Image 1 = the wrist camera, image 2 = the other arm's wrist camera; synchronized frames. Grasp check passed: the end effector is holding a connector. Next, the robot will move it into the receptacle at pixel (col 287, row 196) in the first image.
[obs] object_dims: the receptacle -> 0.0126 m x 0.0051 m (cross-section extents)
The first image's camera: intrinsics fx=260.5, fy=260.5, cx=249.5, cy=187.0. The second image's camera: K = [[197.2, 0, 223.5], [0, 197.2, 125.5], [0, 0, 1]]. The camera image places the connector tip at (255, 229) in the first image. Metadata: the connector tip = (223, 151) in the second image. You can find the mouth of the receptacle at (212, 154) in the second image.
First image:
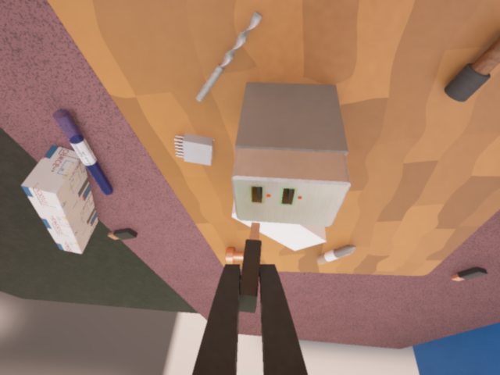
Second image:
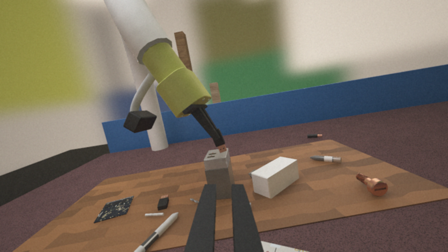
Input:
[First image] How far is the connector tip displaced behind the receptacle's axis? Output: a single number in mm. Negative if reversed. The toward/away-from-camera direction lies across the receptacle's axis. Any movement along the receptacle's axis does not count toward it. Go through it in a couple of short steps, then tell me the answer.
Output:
The first image: tip at (255, 229), receptacle at (287, 196)
The second image: tip at (223, 151), receptacle at (212, 154)
Let g be the gap along the axis, d the offset away from the first image's camera, and s the offset to the right in the first image
s ≈ -14.9 mm
In the first image it looks 17.3 mm out along the axis: 0.82 g + 0.57 d + 0.04 s = 17.3
In the second image it looks 19.0 mm across the axis (right is positive): 0.98 d + 0.2 s = 19.0
Solving: g = 6.2 mm, d = 22.4 mm
=> 22.4
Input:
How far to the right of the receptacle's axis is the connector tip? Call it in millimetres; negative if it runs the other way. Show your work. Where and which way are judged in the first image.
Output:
Tip at (255, 229), receptacle at (287, 196)
Gap along the axis ≈ 6.3 mm
Pushed straight in, it lands at (256, 219)
Its miss has a component of 30.3 px to the left
Scale that way ≈ 2.04 px/mm
Offset = 30.3 / 2.04 = 14.9 mm
=> -14.9
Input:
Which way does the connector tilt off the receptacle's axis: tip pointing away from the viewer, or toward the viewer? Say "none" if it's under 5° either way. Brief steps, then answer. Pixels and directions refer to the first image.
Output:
Tip at (255, 229)
30 mm back along its center line: (249, 283)
If it were straight, that would be at (250, 290)
The difference has a component of 4.5 px toward the viewer
At about 0.67 px/mm, that's 4.5 / 0.67 = 6.7 mm
Its back end leans asin(6.7 / 30) = 13° that way, so its tip points away from the viewer
=> away
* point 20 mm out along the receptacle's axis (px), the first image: (287, 236)
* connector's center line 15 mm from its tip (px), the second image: (220, 143)
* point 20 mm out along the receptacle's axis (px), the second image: (210, 143)
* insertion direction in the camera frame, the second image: [0.17, 0.97, 0.17]
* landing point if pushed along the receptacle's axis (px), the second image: (224, 155)
